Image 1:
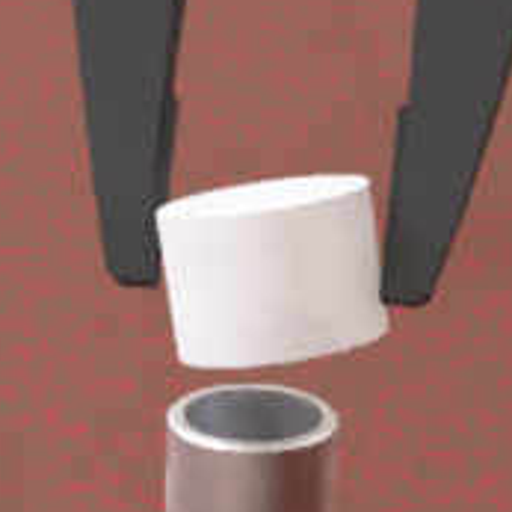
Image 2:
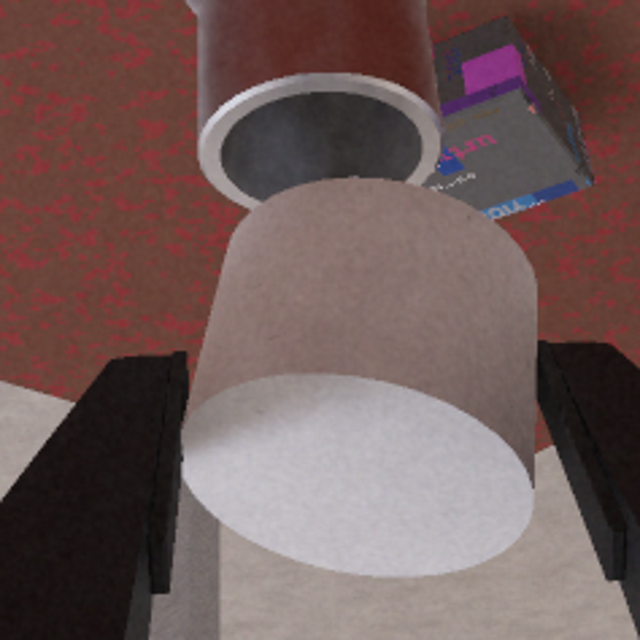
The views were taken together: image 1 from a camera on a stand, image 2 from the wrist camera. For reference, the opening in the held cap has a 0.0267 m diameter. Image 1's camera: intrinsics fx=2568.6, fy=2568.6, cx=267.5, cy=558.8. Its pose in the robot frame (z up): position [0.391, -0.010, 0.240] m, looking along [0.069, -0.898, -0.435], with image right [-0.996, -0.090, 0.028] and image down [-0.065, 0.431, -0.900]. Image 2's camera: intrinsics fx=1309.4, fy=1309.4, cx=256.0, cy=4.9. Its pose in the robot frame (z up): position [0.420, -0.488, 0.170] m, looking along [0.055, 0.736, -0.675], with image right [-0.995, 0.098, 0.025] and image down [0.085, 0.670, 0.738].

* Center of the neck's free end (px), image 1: [252, 414]
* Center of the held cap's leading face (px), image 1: [284, 343]
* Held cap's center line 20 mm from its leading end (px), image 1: [264, 211]
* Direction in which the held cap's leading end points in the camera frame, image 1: [0.15, 0.95, 0.27]
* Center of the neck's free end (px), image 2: [321, 154]
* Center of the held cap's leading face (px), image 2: [378, 284]
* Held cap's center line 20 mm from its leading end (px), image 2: [354, 459]
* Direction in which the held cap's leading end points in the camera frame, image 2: [0.18, -0.62, 0.76]
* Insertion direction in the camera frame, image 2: [-0.03, -0.74, 0.67]
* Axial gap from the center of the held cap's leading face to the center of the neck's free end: 13.6 mm
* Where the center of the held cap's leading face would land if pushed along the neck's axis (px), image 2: [367, 174]
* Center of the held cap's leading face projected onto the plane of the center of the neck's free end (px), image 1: [281, 427]
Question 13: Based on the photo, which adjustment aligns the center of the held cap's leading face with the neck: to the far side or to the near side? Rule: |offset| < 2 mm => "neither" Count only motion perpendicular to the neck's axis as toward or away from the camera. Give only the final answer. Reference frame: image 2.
Near side
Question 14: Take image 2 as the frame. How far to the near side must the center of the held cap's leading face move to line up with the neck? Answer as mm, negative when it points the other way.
4.3
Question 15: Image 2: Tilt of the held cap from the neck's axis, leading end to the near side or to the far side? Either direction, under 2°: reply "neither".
Far side
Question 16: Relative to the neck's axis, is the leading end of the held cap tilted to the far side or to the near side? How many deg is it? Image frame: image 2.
Far side, 9.4°
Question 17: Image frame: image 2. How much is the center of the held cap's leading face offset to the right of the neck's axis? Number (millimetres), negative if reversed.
4.8
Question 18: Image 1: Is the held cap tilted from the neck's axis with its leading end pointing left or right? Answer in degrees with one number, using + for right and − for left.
10.2
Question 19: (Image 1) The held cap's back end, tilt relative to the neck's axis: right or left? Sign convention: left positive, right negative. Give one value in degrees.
10.2
